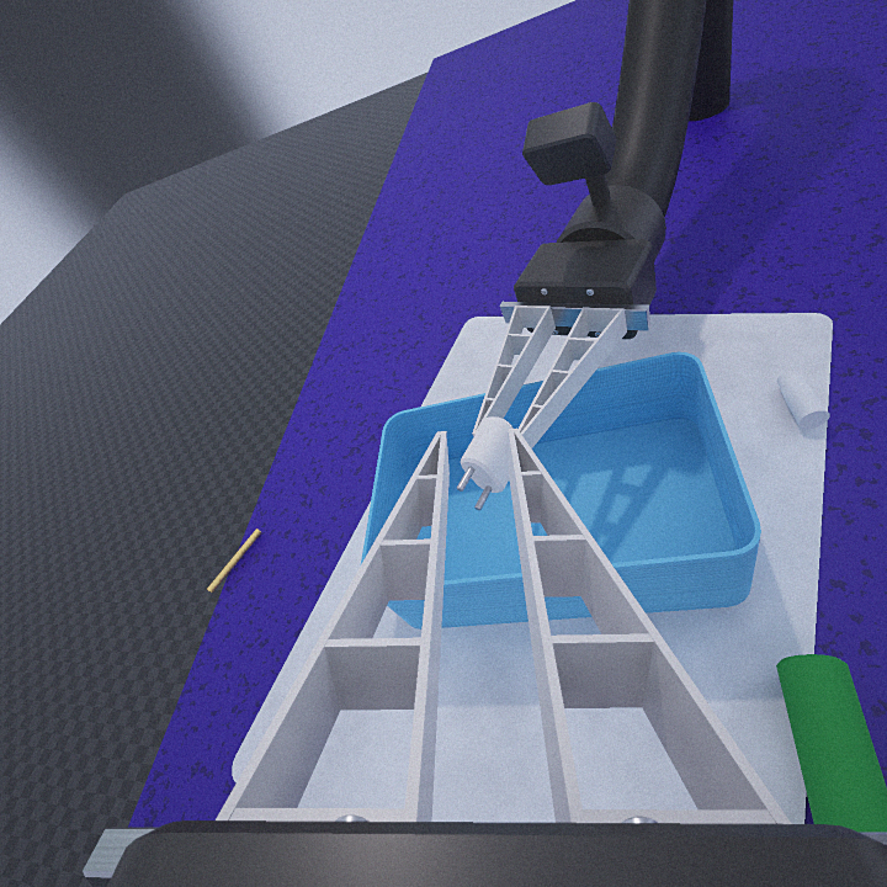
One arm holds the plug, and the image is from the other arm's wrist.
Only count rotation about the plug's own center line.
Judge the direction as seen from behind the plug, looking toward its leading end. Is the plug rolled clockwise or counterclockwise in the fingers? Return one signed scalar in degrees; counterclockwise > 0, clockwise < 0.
-17
